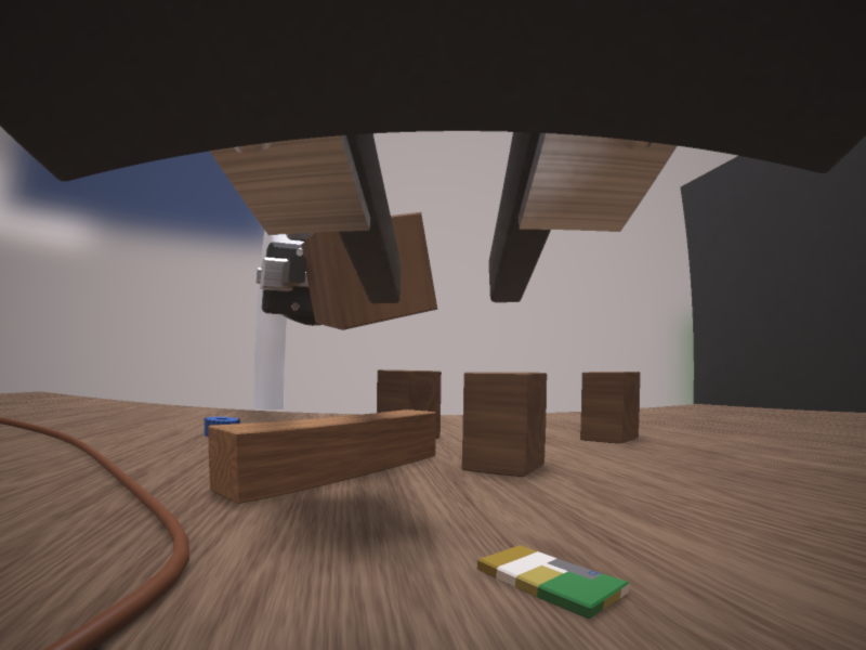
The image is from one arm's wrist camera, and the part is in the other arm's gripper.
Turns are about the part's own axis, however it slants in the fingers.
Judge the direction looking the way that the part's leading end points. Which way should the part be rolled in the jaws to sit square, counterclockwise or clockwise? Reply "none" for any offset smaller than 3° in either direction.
Counterclockwise
